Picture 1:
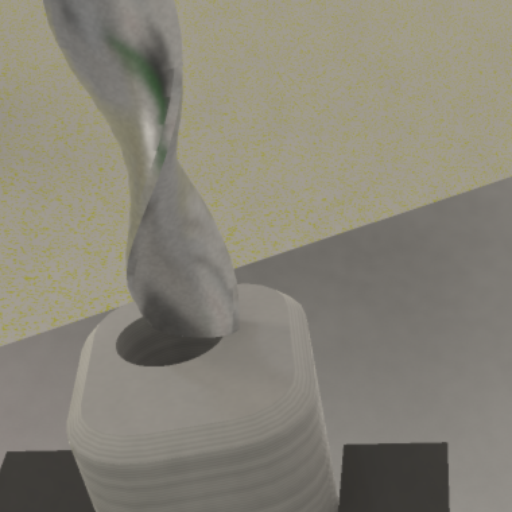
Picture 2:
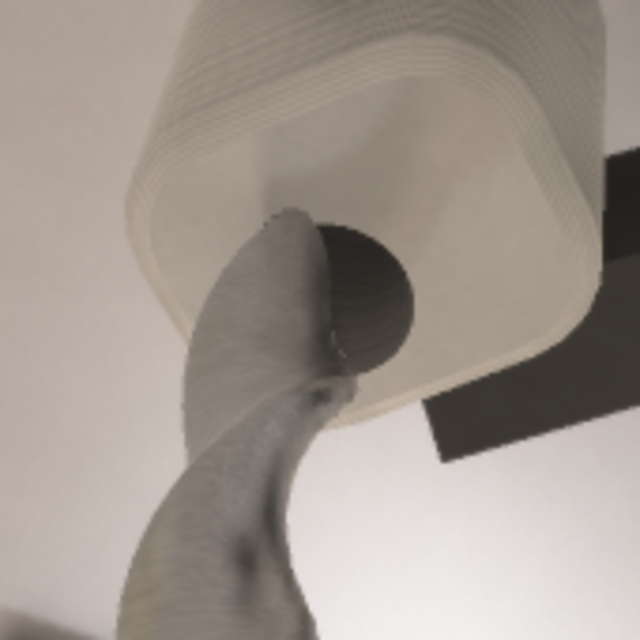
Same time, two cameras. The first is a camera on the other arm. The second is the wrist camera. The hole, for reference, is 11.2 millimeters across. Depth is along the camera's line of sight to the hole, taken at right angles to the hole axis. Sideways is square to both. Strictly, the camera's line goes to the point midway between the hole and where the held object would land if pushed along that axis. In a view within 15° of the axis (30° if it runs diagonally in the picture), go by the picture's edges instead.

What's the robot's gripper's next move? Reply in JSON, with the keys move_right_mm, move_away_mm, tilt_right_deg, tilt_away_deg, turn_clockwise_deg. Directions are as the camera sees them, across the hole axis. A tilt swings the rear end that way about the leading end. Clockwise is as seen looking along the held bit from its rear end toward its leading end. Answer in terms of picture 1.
{"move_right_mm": -2.5, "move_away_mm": -0.9, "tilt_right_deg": 0, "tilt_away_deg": 0, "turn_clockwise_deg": 0}
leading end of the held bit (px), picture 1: (193, 324)
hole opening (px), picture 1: (171, 335)
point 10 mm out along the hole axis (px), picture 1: (147, 250)
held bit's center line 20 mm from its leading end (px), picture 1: (147, 144)
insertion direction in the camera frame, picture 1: [0.04, 0.81, 0.59]
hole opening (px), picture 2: (327, 302)
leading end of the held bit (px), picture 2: (293, 281)
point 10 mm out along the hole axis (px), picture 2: (313, 379)
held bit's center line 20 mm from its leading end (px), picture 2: (258, 442)
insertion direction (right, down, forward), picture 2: [-0.04, -0.60, 0.80]
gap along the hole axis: 0.1 mm
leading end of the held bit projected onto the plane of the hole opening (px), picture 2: (293, 280)
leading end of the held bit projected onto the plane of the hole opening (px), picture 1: (194, 325)
